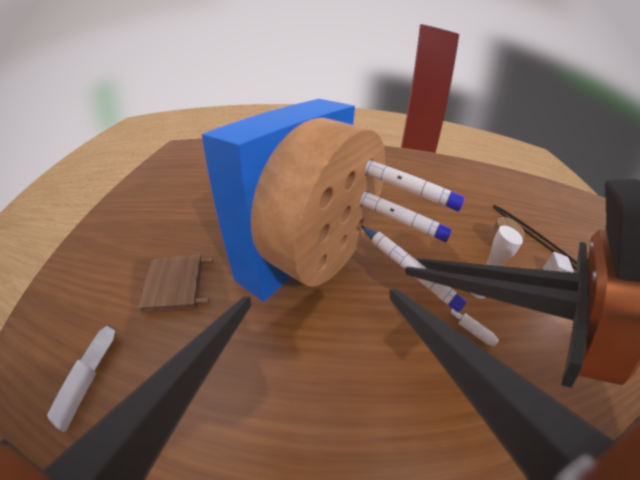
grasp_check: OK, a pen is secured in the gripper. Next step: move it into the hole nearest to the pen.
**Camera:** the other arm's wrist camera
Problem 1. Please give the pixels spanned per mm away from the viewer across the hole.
0.4
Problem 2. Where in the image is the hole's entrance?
(360, 226)
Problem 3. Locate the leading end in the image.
(360, 225)
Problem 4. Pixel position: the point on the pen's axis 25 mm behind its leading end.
(384, 243)
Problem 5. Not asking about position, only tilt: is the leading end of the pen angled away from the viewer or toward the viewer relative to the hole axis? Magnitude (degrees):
7 degrees away
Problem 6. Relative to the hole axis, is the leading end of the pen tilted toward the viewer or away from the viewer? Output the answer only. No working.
away
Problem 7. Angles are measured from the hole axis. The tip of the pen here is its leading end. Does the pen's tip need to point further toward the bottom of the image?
Yes
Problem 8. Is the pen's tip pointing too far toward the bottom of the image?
No
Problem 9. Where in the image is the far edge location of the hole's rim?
(362, 227)
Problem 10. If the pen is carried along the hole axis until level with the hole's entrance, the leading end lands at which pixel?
(360, 225)
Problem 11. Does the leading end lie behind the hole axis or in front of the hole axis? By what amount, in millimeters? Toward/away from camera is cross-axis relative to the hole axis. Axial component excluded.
Can't tell exactly from this view: somewhere between 7.0 mm in front and 4.0 mm behind. I'd look again from closer, or from another side.
